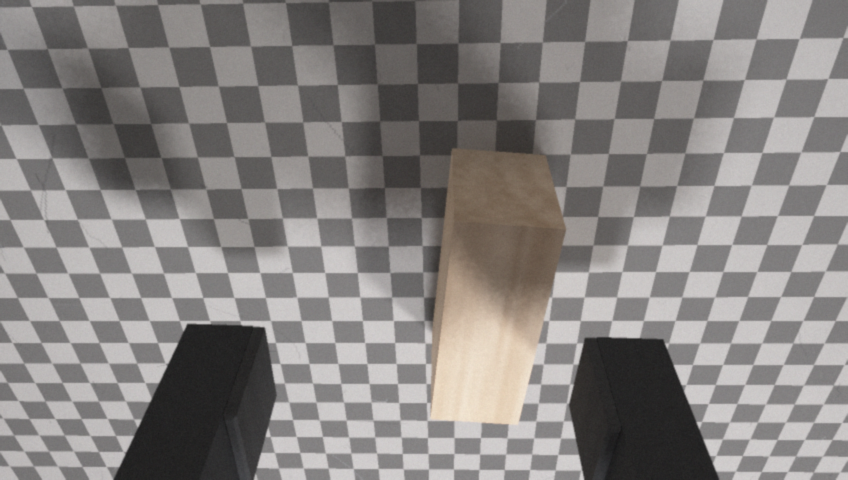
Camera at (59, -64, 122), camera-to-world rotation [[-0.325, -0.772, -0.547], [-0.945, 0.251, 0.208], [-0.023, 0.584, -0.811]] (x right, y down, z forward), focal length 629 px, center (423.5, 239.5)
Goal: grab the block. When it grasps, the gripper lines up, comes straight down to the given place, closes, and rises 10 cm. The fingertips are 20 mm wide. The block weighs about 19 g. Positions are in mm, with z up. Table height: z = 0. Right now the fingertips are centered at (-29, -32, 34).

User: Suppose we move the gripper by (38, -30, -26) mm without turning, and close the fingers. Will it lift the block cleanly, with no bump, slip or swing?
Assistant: No

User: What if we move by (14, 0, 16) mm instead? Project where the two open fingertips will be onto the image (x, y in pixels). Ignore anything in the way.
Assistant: (212, 377) and (576, 389)
